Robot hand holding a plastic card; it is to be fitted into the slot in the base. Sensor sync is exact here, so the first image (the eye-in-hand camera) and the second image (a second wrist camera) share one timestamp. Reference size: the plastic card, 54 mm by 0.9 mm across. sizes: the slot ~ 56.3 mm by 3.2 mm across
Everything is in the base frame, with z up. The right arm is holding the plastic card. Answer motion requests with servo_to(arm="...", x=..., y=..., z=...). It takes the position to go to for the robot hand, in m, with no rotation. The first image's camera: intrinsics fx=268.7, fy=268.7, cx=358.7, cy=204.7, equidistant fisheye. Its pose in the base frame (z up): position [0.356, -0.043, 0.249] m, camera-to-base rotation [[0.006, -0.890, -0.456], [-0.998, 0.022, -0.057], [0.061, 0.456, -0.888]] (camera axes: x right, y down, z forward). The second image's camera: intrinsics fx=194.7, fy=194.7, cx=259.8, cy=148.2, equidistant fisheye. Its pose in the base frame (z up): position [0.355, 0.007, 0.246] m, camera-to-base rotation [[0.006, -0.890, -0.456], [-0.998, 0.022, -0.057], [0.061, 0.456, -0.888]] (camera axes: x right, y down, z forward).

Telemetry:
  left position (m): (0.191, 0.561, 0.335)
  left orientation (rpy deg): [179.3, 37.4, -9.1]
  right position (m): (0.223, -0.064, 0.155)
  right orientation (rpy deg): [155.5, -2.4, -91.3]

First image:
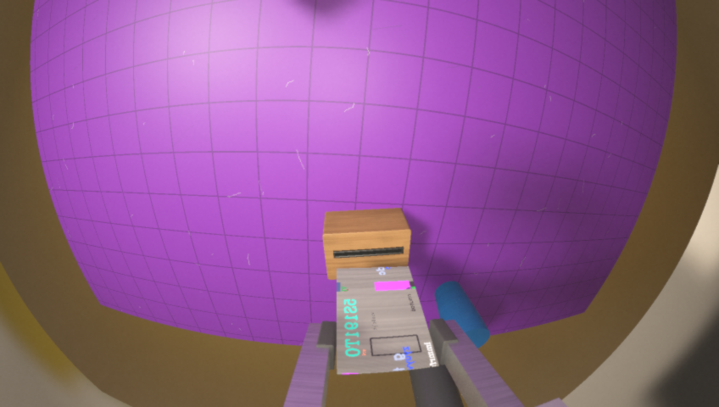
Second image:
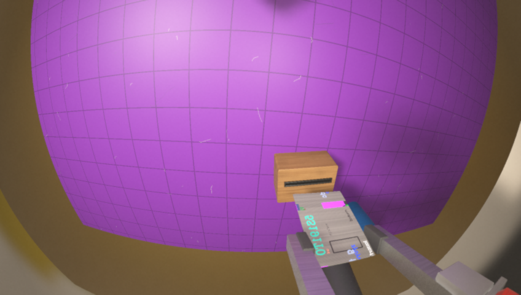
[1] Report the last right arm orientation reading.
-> [155.5, -2.4, -91.3]
